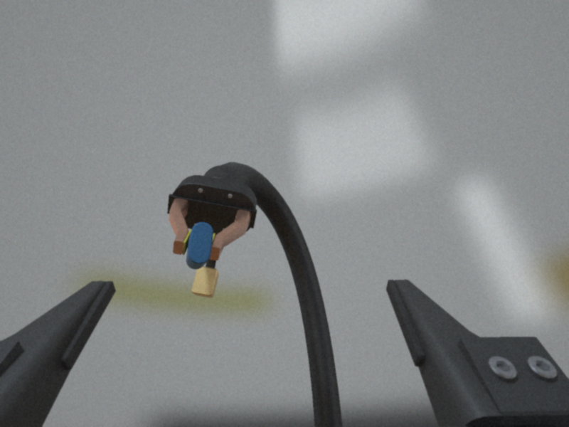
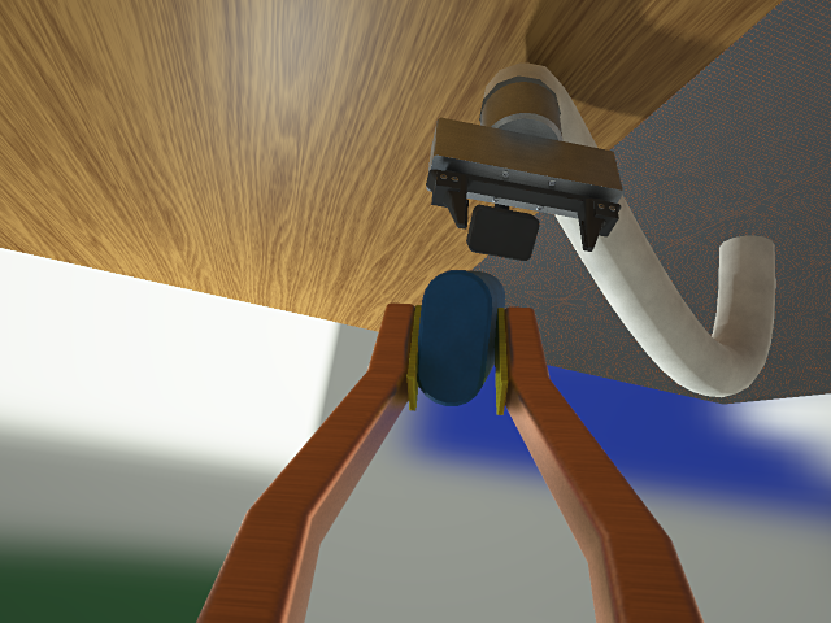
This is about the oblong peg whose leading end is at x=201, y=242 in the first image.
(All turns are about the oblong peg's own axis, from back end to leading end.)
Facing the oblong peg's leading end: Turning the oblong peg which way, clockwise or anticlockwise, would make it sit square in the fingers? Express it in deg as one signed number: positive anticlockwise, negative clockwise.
-4

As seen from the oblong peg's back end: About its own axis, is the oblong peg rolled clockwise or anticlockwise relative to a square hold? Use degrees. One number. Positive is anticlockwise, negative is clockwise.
-4

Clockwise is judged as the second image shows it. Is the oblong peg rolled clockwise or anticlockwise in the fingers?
Clockwise

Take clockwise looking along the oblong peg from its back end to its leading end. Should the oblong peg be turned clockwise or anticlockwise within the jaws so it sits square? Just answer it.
Anticlockwise

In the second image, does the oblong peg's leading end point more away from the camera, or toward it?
Away
